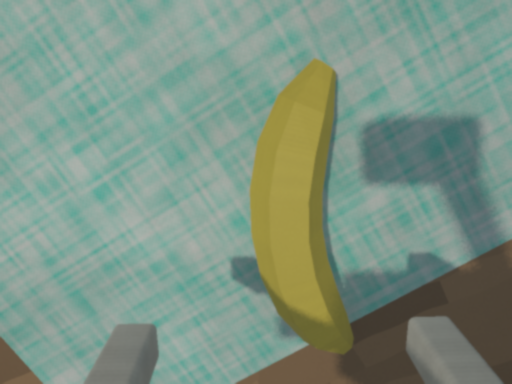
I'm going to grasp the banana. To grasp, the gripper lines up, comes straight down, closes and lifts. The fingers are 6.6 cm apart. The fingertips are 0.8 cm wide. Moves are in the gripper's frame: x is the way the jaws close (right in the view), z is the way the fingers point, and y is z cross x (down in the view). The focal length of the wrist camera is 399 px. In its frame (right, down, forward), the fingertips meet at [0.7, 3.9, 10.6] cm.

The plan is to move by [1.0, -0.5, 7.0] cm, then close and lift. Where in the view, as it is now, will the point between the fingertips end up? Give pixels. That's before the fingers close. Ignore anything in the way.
[293, 227]

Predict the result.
It's held firmly, and lifts cleanly.

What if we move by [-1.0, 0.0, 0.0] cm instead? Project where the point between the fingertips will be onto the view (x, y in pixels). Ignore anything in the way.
[244, 338]

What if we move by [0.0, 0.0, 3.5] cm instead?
[275, 276]
